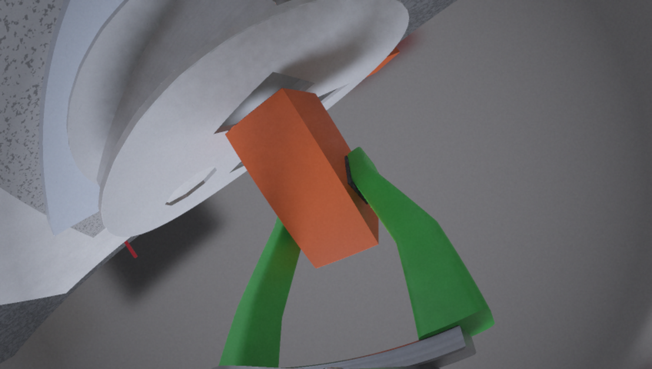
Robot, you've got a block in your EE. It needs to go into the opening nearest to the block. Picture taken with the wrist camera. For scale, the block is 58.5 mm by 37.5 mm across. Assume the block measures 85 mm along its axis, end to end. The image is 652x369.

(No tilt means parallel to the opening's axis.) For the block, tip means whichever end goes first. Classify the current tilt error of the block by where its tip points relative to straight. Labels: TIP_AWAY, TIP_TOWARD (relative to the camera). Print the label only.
TIP_TOWARD
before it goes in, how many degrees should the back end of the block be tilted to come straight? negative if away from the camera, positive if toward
+3°
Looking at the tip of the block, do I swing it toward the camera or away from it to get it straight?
Away
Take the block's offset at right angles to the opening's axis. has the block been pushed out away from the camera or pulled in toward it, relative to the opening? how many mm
pulled in toward the camera, 5.2 mm
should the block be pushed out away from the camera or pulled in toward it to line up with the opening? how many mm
pushed out away from the camera, 5.2 mm
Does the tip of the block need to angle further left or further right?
Further left
